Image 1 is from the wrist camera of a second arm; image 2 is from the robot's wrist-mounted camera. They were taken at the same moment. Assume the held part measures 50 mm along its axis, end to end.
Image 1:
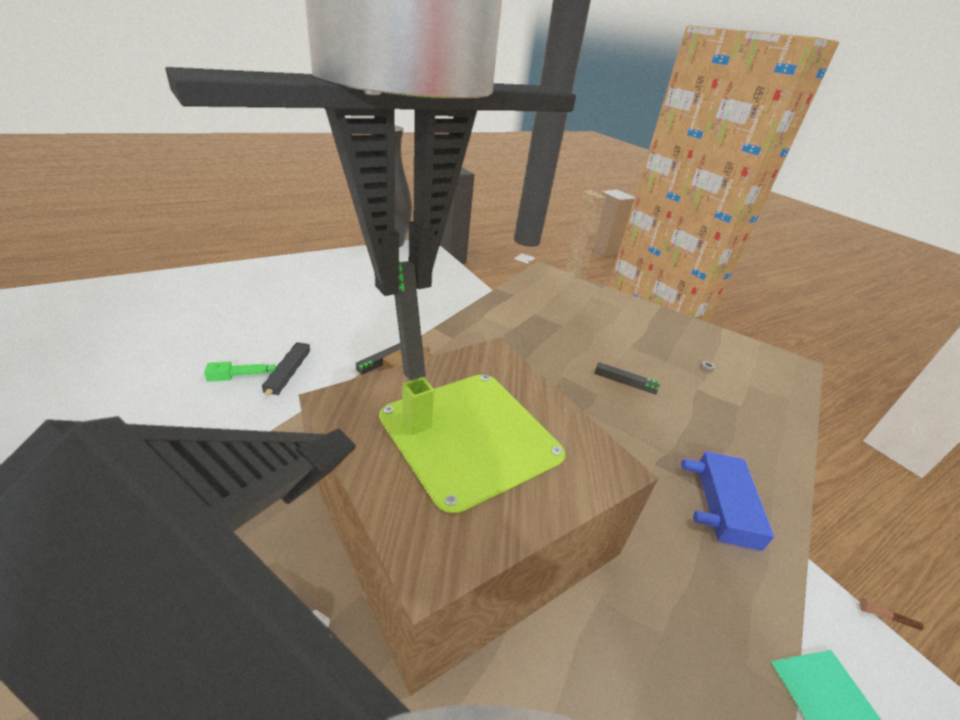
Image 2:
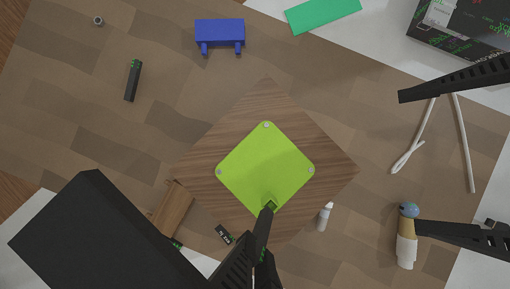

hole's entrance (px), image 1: (418, 387)
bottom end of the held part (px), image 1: (414, 376)
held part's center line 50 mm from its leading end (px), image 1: (402, 262)
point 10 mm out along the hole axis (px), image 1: (419, 369)
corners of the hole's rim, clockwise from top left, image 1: (406, 384), (422, 379), (430, 389), (414, 395)
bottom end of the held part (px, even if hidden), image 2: (267, 211)
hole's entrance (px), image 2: (270, 206)
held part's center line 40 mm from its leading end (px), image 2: (256, 247)
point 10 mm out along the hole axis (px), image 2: (271, 210)
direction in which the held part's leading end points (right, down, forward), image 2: [0.21, -0.20, 0.96]
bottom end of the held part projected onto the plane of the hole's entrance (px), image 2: (266, 210)
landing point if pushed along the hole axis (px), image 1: (414, 381)

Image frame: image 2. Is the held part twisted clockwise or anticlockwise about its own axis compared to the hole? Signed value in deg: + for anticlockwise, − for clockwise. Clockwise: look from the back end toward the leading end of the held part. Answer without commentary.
-5

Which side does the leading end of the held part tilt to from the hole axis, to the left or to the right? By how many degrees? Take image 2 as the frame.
right, 15°

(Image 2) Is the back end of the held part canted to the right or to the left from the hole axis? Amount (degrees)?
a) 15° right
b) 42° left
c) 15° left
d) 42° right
c

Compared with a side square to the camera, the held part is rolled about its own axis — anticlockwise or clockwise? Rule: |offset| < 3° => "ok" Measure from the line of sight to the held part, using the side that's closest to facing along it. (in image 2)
clockwise

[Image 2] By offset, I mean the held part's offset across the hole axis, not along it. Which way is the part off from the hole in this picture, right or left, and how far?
Left, 3 mm

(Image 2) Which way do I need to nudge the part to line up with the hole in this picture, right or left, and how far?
Right, 3 mm

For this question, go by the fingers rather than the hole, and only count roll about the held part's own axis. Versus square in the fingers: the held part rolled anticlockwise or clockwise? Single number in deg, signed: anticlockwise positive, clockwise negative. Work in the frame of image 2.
-5

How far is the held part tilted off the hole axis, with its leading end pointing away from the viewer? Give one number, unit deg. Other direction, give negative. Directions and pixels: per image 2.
-9

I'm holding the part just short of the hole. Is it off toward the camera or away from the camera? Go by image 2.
It's off away from the camera.

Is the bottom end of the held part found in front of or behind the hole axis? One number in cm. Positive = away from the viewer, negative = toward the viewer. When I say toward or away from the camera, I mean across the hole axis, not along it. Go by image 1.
0.3

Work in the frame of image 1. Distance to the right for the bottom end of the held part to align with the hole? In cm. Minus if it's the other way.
0.2

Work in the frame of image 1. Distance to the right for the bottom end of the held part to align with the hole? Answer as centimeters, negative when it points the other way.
0.2

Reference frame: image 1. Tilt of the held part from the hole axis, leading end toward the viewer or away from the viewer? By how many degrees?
toward, 15°
